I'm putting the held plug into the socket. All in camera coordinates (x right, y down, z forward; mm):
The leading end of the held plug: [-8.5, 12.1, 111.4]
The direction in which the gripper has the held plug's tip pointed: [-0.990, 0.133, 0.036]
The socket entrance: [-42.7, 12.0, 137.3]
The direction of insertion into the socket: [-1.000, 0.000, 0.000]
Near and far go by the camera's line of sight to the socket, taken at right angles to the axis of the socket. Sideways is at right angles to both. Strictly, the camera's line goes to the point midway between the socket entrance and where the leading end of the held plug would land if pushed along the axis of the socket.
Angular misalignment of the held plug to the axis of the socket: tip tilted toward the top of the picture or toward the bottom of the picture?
Down
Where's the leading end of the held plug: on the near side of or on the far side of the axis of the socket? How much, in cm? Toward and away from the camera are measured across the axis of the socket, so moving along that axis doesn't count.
Near side, 2.58 cm
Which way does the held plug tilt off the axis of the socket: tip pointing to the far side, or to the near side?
Far side
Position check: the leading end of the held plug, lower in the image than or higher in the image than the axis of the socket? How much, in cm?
Lower, 0.26 cm
